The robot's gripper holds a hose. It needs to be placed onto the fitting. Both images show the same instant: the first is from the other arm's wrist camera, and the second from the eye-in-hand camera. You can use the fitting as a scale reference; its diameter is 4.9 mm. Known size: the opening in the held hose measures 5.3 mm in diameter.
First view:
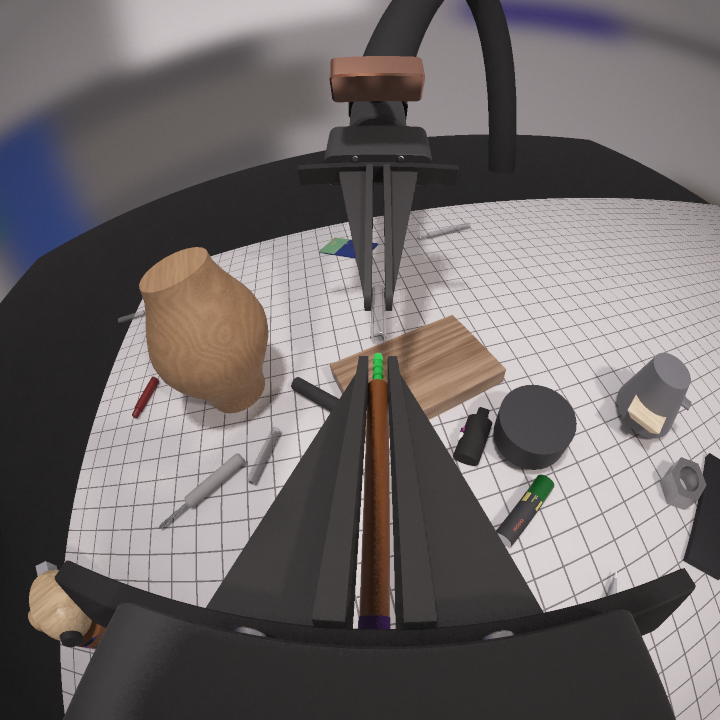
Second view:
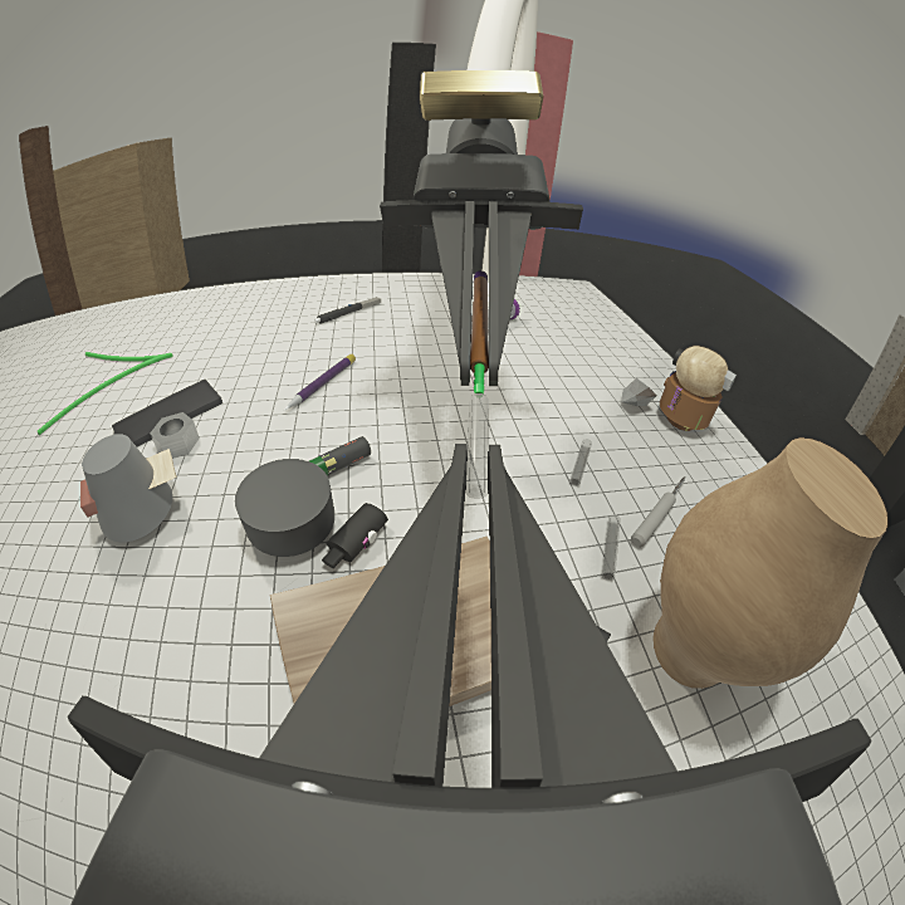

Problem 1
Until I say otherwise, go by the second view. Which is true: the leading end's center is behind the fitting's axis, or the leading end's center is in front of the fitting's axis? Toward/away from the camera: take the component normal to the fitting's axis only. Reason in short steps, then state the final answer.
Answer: The second view: leading end at (478, 400), fitting at (478, 394)
The first view: leading end at (378, 338), fitting at (378, 355)
Let g be the gap along the axis, d the offset away from the second view's camera, and s the offset to the right in the second view
s ≈ 0.0 mm
In the second view it looks 2.2 mm out along the axis: 0.63 g + 0.77 d = 2.2
In the first view it looks 8.3 mm out along the axis: 0.65 g - 0.76 d = 8.3
Solving: g = 8.2 mm, d = -3.9 mm
Final answer: in front
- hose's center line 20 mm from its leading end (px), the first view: (378, 315)
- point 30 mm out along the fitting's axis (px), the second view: (477, 445)
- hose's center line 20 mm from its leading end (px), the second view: (478, 434)
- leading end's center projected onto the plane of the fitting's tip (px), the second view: (479, 387)
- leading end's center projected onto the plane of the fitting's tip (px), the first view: (378, 349)
